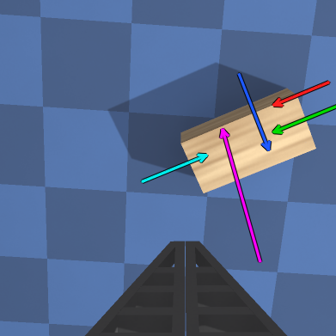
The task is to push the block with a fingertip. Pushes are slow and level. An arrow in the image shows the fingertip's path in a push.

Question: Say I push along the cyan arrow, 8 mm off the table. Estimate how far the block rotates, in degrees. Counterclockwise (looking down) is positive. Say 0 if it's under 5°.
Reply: 0
